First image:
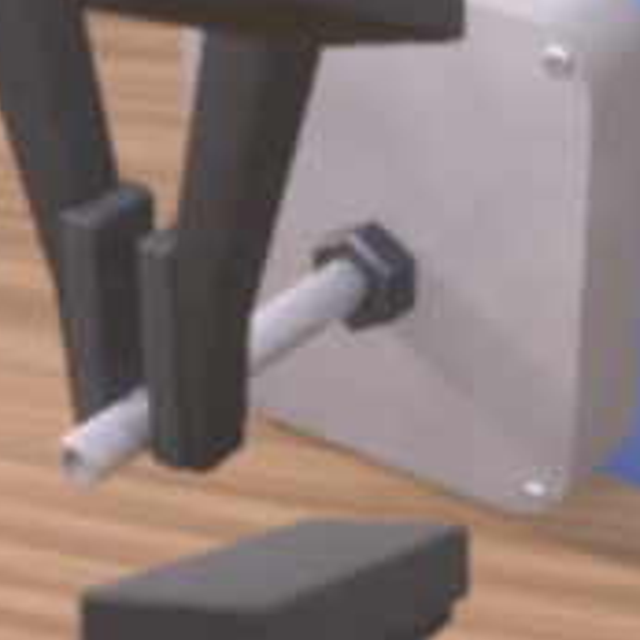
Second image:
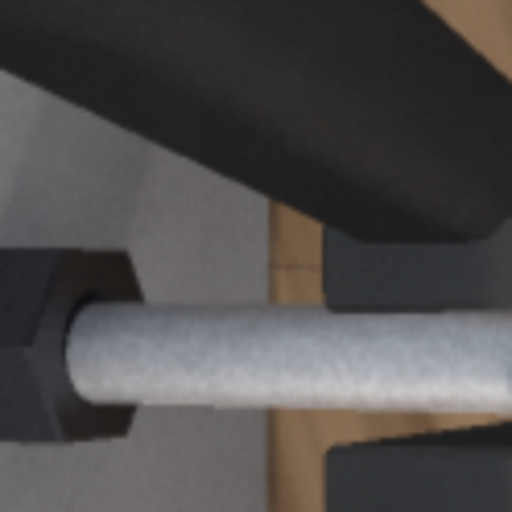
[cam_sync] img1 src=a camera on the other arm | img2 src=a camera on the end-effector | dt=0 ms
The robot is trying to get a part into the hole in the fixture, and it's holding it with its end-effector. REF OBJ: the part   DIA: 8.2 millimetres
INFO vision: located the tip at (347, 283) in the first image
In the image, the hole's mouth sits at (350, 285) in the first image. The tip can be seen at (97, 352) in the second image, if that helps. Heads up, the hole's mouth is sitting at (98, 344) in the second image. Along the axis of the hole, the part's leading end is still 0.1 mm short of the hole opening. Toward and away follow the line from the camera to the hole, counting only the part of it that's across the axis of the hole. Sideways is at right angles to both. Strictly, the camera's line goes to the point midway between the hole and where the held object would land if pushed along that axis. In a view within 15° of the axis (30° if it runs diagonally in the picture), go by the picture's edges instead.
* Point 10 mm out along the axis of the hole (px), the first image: (313, 310)
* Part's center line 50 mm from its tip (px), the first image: (143, 420)
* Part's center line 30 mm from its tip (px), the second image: (422, 358)
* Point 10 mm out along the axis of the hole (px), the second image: (201, 346)
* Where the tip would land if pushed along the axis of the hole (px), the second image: (95, 352)
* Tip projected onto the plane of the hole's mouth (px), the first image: (347, 283)
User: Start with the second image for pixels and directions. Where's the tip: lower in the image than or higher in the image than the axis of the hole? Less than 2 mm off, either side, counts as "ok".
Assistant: ok
